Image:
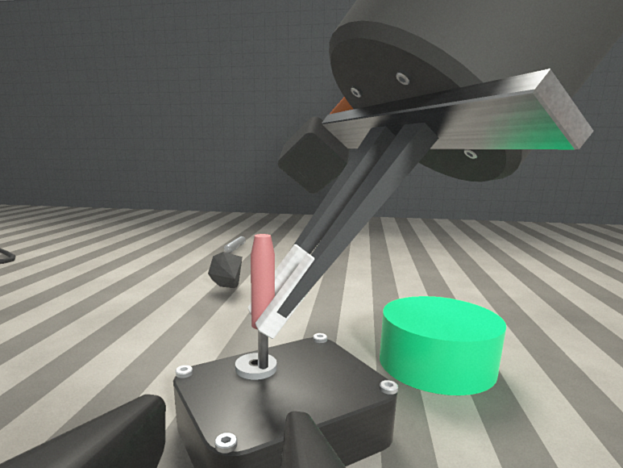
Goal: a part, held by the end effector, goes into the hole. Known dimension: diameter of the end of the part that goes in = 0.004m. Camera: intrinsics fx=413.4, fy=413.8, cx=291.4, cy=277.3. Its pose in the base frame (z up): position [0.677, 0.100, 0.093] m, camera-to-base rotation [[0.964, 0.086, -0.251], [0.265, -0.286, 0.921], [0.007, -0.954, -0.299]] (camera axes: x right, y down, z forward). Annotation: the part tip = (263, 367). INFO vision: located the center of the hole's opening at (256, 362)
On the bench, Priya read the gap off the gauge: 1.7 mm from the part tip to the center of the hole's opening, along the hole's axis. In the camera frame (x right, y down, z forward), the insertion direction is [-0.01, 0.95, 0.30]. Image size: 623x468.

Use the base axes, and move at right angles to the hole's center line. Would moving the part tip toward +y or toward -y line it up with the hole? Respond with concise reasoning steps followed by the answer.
Move to the right ≈ -2.8 mm, along [0.94, 0.34, 0.00]
Move away from the viewer ≈ 7.3 mm, along [-0.34, 0.94, 0.00]
y: -2.8 × 0.34 + 7.3 × 0.94 = 5.9 mm
So: +y
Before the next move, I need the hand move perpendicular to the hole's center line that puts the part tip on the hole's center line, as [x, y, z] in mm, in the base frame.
[-5.1, 5.8, 0.0]
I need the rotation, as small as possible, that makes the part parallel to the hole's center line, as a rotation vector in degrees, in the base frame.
[0, -1, 0]
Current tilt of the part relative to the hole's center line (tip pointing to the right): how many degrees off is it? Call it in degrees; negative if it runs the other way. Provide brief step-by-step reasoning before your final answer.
Tip at (263, 367)
50 mm back along its center line: (262, 241)
If it were straight, that would be at (261, 241)
The difference has a component of 1.5 px to the right
At about 2.84 px/mm, that's 1.5 / 2.84 = 0.5 mm
Its top leans asin(0.5 / 50) = 1° that way, so its tip points to the left
So: -1
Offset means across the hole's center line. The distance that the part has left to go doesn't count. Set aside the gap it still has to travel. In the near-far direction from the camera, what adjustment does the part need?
Move it farther from the camera.
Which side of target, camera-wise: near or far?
Near.
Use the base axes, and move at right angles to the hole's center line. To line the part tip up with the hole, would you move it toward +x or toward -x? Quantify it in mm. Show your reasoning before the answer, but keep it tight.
Move to the right ≈ -2.8 mm, along [0.94, 0.34, 0.00]
Move away from the viewer ≈ 7.3 mm, along [-0.34, 0.94, 0.00]
x: -2.8 × 0.94 + 7.3 × -0.34 = -5.1 mm
So: 5.1 mm -x
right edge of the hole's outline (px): (261, 362)
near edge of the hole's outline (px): (256, 365)
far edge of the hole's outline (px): (256, 360)
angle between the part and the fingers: 37 degrees
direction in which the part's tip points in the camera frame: [-0.02, 0.95, 0.30]
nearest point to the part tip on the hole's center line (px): (255, 358)
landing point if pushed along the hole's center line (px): (263, 371)
